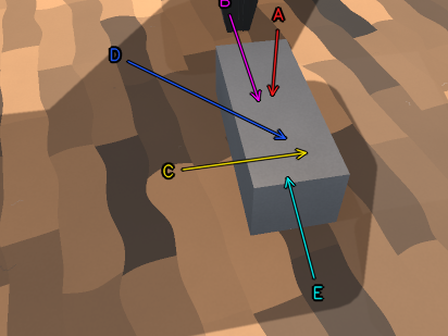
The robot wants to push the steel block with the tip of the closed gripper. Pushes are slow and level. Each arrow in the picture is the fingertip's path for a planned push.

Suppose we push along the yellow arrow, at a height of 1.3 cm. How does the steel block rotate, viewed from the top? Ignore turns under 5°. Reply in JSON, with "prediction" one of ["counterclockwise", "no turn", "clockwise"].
{"prediction": "counterclockwise"}
